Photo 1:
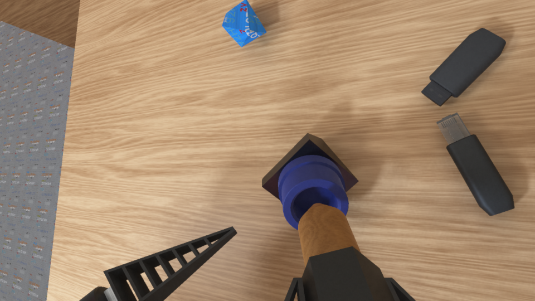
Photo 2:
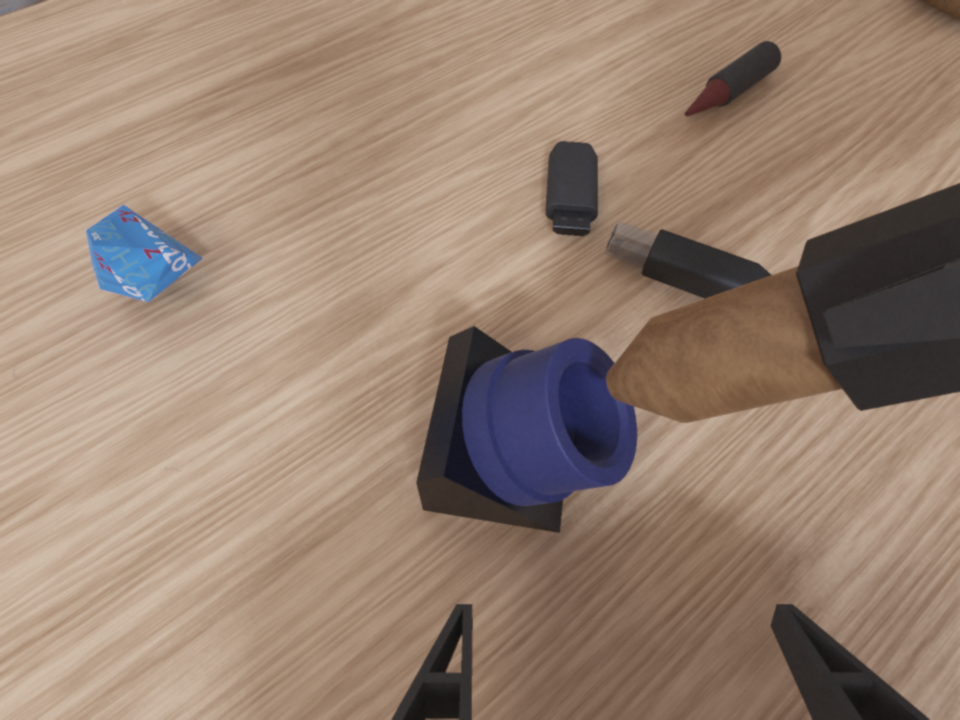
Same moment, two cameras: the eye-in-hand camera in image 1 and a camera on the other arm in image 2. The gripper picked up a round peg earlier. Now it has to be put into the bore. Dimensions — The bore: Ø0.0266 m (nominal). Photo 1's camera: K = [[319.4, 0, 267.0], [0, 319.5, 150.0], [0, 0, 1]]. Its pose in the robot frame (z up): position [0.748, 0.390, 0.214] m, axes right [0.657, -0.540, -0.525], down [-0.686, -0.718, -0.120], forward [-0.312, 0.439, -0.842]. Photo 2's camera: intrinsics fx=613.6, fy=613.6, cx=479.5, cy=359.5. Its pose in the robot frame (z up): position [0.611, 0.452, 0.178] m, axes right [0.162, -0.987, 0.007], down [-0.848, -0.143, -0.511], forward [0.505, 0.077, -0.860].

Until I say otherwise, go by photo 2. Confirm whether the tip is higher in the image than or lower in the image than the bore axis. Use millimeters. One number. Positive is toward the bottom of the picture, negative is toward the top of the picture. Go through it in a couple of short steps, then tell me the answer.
Tip at [615, 385], bore at [595, 409]
Gap along the axis ≈ 8.2 mm
Pushed straight in, it lands at [588, 392]
Its miss has a component of 18.2 px toward the top of the picture
Scale that way ≈ 3.91 px/mm
Offset = 18.2 / 3.91 = 4.7 mm
Final answer: -4.7
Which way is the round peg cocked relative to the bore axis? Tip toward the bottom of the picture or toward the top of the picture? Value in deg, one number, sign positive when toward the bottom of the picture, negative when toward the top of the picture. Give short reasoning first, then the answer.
Tip at [615, 385]
30 mm back along its center line: [733, 351]
If it were straight, that would be at [732, 351]
The difference has a component of 0.0 px toward the bottom of the picture
At about 4.65 px/mm, that's 0.0 / 4.65 = 0.0 mm
Its tail end leans asin(0.0 / 30) = 0° that way
Final answer: 0
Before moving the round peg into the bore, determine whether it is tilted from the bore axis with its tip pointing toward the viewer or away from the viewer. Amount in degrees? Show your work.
If it were straight, the round peg would be seen about 59° from end-on
It's seen about 61° from end-on
Its tail end leans 61 - 59 = 2° away from the viewer, so its tip points toward the viewer
Final answer: toward, 2 deg
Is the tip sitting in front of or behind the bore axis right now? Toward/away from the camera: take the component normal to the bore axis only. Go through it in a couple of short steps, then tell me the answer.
Photo 2: tip at [615, 385], bore at [595, 409]
Photo 1: tip at [317, 209], bore at [315, 207]
Let g be the gap along the axis, d the offset away from photo 2's camera, and s the offset downward in photo 2
s ≈ -4.7 mm
In photo 2 it looks 6.3 mm out along the axis: 0.84 g + 0.55 d + 0.01 s = 6.3
In photo 1 it looks 0.8 mm across the axis (right is positive): 0.93 d - 0.37 s = 0.8
Solving: g = 8.2 mm, d = -1.0 mm
Final answer: in front
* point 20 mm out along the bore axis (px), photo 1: [320, 229]
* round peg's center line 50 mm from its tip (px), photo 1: [338, 278]
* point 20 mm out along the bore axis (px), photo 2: [665, 391]
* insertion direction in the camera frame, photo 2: [-0.69, 0.27, 0.67]
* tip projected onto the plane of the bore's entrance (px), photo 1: [315, 200]
